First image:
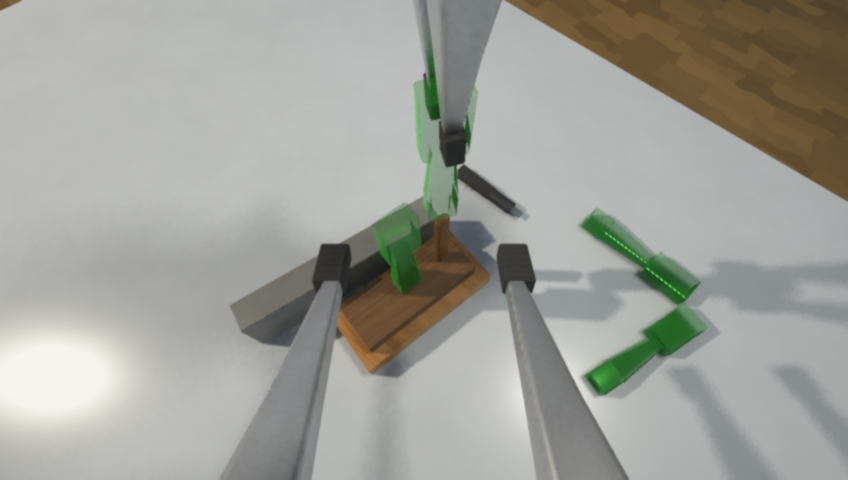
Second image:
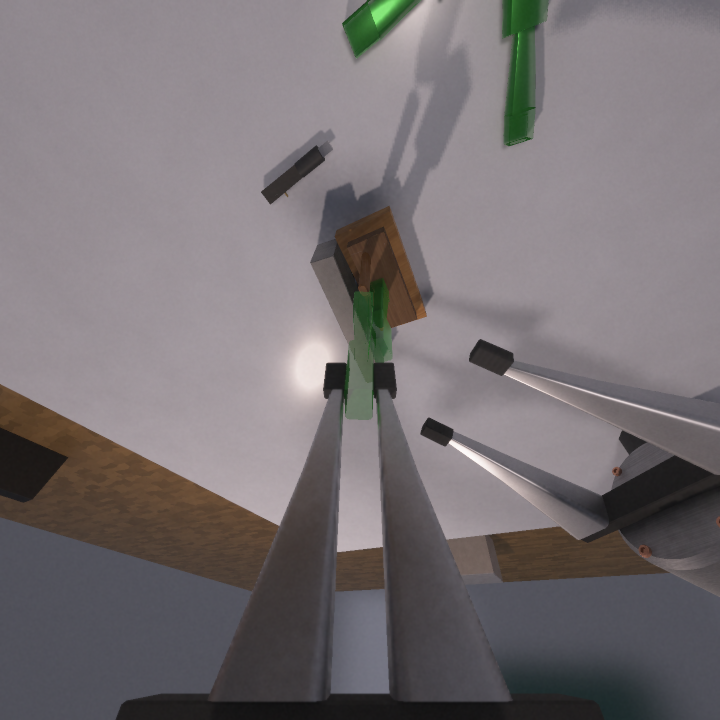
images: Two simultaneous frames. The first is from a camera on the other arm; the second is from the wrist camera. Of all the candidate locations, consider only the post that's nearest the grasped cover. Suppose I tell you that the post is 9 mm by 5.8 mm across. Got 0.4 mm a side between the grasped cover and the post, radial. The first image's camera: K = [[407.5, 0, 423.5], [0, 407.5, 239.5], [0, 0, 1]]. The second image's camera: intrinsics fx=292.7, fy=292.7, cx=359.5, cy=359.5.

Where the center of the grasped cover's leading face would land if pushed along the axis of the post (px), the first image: (439, 220)
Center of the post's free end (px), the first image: (442, 218)
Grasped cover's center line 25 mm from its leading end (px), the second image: (362, 326)

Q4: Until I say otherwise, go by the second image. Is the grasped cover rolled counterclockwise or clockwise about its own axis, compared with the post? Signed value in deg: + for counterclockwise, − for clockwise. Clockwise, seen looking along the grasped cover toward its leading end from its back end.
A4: -24

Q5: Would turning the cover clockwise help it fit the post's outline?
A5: No.
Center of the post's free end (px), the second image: (363, 290)

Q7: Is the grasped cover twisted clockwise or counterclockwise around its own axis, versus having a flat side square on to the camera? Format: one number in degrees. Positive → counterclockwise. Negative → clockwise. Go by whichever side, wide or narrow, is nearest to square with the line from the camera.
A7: 2
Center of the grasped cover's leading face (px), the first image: (440, 209)

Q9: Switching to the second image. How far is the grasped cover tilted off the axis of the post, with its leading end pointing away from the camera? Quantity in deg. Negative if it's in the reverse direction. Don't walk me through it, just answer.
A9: 1
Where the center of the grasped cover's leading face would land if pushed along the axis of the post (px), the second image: (364, 292)

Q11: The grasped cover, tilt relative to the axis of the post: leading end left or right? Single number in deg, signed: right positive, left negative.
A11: -1

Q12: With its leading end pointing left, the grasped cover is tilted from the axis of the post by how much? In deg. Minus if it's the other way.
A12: 1
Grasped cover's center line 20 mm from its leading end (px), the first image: (441, 188)
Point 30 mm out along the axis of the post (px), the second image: (361, 317)
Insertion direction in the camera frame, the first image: [0.03, 0.43, 0.90]
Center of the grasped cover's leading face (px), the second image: (363, 302)
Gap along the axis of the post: 11.4 mm

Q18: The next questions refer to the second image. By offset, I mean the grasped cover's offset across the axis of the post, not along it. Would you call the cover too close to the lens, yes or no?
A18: No

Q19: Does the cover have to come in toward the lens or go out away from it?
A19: in

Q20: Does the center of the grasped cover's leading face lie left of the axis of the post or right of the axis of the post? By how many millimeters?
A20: 0.6 mm right

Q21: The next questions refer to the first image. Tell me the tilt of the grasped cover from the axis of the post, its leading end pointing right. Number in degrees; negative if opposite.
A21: -1

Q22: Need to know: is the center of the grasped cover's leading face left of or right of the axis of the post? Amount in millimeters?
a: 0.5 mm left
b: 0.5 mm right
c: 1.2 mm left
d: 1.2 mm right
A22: c

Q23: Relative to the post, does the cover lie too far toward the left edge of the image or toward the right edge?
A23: It lies too far toward the left edge.
